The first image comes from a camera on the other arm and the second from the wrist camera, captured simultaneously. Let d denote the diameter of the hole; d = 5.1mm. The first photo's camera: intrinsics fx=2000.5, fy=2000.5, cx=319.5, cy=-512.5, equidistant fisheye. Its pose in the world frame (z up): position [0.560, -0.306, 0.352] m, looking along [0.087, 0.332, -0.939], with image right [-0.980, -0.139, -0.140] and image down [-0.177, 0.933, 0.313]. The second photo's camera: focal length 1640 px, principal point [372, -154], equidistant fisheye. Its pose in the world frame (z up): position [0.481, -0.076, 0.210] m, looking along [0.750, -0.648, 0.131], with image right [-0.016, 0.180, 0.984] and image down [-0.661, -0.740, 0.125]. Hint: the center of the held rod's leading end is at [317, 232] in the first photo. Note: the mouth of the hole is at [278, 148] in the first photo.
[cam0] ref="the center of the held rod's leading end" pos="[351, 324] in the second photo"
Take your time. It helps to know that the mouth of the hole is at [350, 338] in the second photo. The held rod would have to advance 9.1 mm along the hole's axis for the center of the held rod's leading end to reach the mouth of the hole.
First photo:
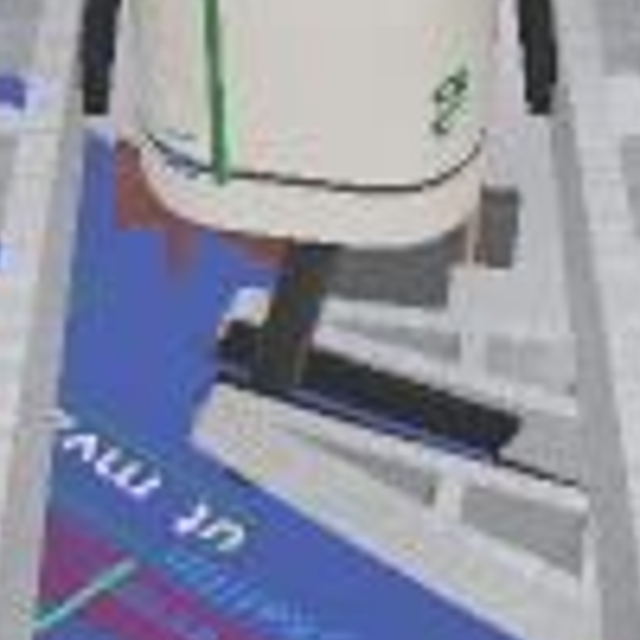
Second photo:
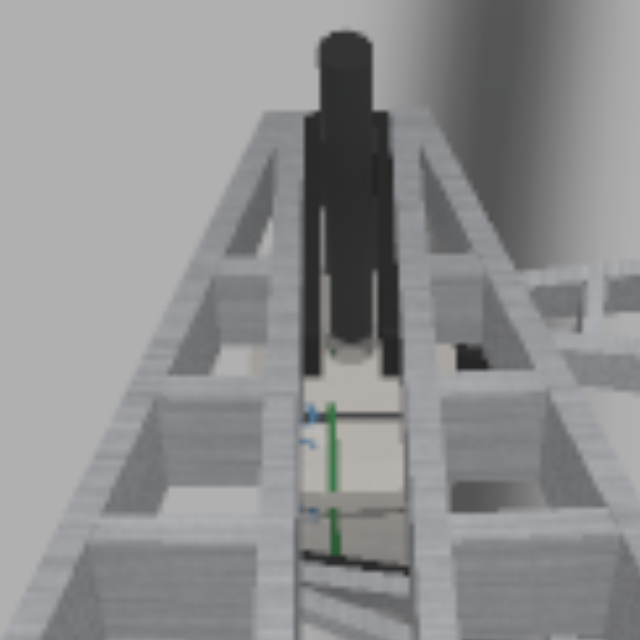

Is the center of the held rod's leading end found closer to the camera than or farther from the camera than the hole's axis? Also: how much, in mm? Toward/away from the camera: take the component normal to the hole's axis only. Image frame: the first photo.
Closer, 0.6 mm
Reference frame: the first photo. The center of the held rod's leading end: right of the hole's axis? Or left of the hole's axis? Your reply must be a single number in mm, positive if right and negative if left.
2.8
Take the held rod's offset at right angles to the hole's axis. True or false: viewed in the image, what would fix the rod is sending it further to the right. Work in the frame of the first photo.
False
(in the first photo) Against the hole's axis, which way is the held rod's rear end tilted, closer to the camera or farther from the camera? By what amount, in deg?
Farther, 2°
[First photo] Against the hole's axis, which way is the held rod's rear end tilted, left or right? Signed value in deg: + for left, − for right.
10
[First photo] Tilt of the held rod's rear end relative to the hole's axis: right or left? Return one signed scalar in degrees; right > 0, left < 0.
-10
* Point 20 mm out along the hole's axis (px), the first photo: [282, 311]
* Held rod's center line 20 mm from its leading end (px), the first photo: [276, 372]
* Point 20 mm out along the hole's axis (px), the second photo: [349, 242]
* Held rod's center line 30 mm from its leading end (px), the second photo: [346, 103]
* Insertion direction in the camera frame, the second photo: [0.00, 0.67, 0.74]
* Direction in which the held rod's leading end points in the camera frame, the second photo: [0.00, 0.79, 0.61]
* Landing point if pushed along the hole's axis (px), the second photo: [352, 364]
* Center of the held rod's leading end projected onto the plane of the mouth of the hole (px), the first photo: [316, 154]
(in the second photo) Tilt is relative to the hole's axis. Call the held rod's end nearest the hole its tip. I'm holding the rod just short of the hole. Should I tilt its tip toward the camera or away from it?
Away from the camera.
